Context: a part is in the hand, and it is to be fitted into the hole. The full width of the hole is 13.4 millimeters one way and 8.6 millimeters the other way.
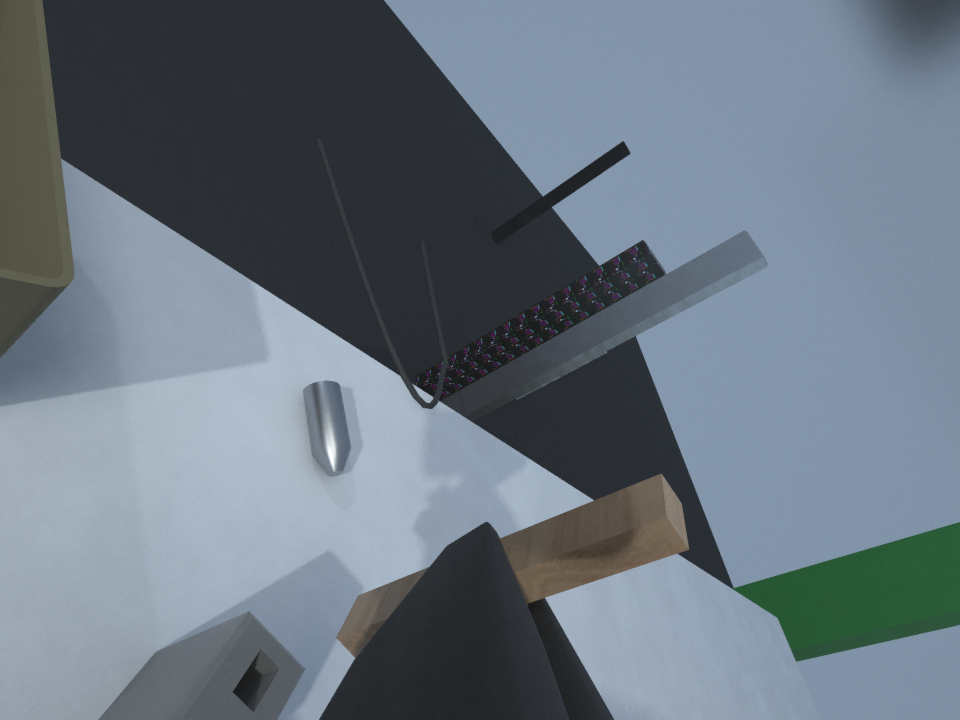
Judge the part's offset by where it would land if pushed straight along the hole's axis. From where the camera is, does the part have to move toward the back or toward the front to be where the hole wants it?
front
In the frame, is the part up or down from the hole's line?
It's up from the line in the frame.
